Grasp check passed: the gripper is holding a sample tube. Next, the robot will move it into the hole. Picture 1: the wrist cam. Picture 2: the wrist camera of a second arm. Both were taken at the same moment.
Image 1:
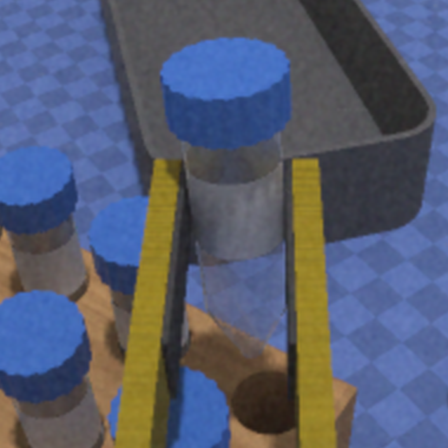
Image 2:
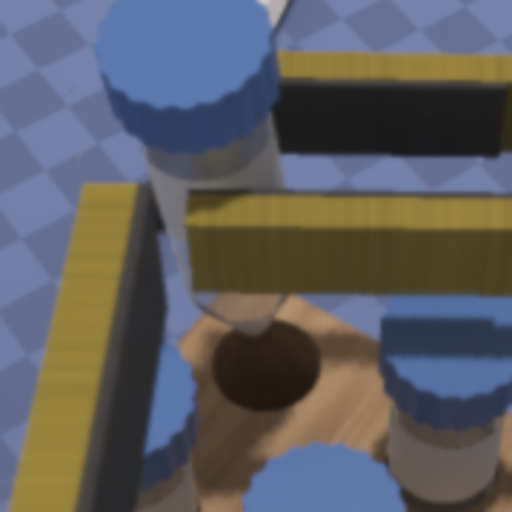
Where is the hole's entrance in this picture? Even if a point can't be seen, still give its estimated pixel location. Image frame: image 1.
(270, 402)

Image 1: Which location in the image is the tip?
(252, 350)

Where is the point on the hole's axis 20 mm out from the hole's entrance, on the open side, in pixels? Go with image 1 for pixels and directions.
(270, 351)

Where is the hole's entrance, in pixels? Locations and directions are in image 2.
(266, 364)

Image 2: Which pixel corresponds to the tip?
(254, 323)

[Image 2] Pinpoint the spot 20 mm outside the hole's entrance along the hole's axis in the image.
(262, 297)

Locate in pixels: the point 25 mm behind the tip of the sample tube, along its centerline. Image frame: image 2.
(232, 236)

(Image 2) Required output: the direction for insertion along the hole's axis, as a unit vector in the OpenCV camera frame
[-0.04, 0.58, 0.81]

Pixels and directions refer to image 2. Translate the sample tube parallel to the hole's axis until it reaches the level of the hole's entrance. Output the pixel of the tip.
(258, 385)

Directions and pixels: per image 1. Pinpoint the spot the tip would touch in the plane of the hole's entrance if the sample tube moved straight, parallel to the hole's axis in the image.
(253, 398)

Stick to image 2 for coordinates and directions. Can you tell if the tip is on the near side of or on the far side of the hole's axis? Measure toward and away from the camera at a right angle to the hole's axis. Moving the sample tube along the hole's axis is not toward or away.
near side

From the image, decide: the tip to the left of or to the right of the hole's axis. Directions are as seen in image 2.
left

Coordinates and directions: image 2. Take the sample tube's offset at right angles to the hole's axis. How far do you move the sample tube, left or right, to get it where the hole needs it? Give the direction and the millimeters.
2 mm right

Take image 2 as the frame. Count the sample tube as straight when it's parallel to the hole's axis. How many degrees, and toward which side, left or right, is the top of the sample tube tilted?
5 degrees, left

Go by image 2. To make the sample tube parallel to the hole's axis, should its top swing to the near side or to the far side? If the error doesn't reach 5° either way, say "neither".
neither

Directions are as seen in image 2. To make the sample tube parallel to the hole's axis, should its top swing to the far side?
yes

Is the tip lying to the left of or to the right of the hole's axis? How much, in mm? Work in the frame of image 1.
4 mm left

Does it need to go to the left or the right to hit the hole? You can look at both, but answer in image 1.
right
